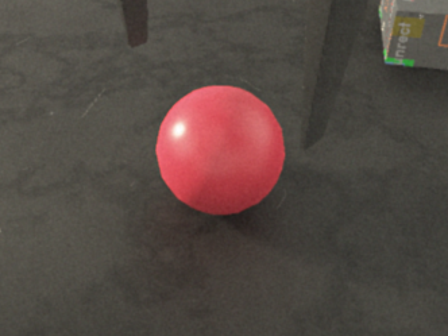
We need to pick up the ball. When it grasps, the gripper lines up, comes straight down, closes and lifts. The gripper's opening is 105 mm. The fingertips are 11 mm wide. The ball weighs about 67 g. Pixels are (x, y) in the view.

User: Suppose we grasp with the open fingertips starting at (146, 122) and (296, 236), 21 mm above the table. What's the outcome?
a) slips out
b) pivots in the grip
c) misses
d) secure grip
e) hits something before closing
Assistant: d
